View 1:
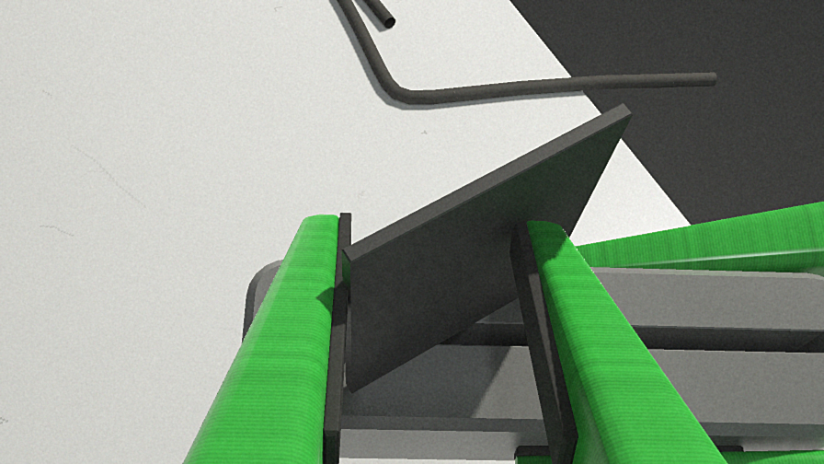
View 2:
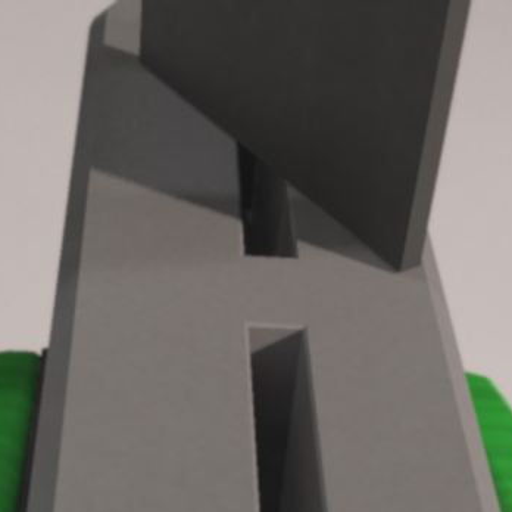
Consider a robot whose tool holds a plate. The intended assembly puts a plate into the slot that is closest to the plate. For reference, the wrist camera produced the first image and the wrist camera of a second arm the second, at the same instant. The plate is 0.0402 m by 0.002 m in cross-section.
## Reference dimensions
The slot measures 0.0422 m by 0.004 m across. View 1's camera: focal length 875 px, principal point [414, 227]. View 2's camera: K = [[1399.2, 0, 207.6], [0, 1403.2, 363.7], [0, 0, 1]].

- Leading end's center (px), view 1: [449, 331]
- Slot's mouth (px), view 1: [418, 332]
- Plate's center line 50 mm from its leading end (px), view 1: [490, 194]
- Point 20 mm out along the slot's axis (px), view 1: [426, 288]
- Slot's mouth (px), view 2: [258, 126]
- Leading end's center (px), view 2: [264, 155]
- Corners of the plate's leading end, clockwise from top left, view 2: [138, 63], [156, 59], [419, 267], [399, 274]
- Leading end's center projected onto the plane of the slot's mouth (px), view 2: [264, 156]
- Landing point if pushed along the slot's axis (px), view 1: [449, 331]

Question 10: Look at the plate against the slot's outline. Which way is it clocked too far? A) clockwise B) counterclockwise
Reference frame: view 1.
B

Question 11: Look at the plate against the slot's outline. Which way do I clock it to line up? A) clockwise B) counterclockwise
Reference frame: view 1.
A

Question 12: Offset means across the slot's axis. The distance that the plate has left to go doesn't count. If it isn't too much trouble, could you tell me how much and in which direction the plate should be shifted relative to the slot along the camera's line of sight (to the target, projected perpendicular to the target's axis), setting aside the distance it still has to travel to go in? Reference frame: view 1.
1.6 mm toward the camera

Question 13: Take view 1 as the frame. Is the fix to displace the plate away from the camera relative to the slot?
No

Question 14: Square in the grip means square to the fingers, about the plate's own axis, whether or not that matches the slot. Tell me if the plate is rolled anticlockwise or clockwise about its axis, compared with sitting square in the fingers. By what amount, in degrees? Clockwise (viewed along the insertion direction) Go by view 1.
Anticlockwise, 31.8°

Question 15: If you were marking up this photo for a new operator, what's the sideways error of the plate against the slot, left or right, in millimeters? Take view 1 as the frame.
Right, 5.2 mm

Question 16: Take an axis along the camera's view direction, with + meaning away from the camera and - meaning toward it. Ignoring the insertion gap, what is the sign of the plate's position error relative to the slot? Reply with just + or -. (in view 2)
-

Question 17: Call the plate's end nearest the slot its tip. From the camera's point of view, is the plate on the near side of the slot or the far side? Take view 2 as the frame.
The near side.
